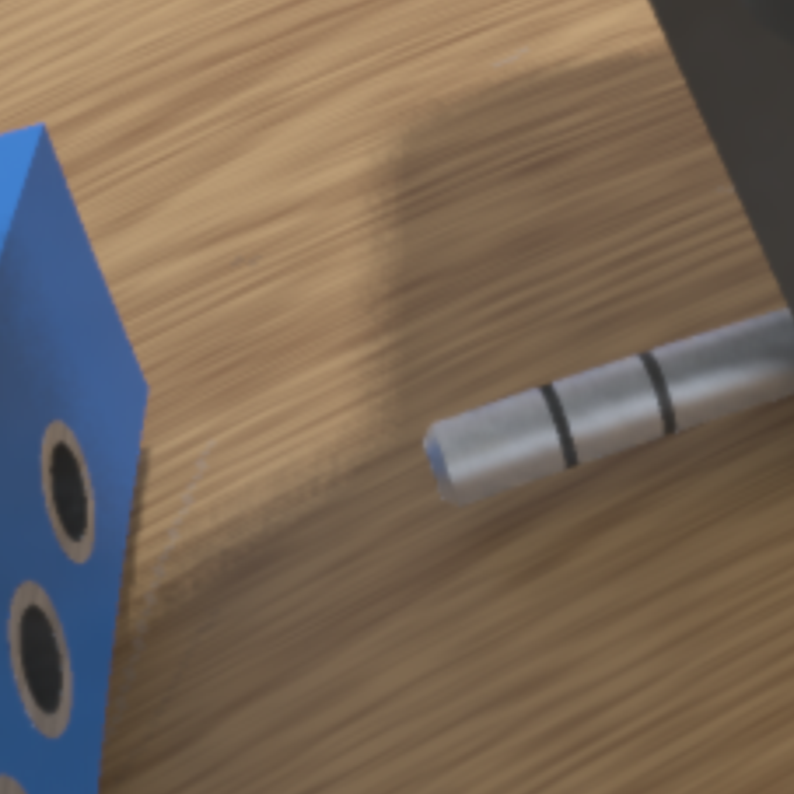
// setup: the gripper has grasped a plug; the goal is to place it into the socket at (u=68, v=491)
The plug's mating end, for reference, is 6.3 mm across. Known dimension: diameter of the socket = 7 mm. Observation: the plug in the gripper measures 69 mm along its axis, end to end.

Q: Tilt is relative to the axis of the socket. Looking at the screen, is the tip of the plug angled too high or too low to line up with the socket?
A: Too low
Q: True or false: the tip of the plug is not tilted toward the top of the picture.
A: True
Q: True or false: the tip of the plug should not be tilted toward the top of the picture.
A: False
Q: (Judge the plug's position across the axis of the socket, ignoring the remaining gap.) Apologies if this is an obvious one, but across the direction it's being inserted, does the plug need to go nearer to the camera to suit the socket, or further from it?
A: nearer
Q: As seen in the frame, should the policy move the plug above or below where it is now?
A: Above
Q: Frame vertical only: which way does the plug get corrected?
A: Toward the top
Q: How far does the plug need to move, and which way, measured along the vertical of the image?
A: 3.7 mm toward the top
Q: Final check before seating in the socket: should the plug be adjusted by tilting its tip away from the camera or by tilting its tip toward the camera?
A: It should be adjusted by tilting its tip 9° away from the camera.
